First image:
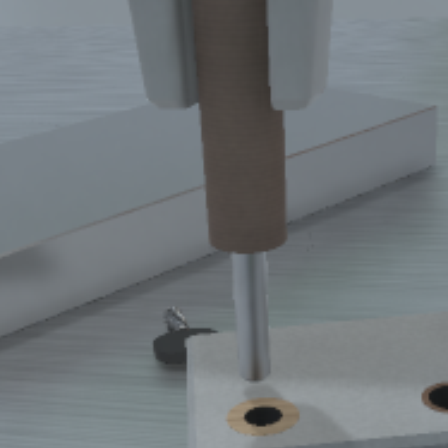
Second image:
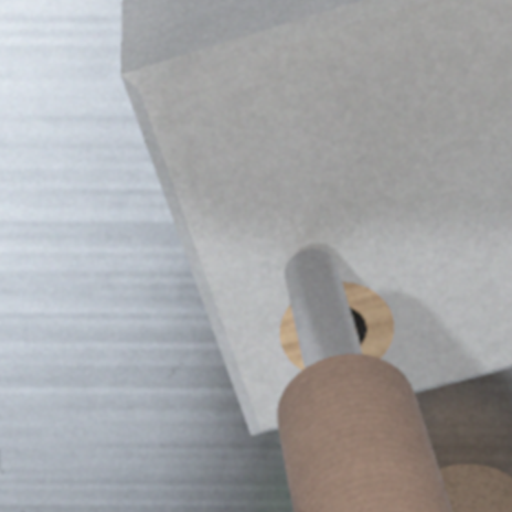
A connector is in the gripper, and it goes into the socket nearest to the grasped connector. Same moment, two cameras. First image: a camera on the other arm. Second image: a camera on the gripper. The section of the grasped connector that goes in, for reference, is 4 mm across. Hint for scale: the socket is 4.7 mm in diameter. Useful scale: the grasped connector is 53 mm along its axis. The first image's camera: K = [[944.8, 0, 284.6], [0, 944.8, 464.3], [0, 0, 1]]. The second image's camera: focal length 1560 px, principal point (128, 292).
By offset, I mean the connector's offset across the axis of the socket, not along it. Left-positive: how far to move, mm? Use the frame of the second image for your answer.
-1.1 mm

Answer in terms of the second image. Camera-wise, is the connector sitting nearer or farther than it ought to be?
nearer

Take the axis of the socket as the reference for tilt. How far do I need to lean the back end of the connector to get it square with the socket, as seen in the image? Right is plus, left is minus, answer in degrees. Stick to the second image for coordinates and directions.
-1.8°

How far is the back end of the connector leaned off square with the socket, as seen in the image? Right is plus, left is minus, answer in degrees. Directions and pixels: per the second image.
1.8°
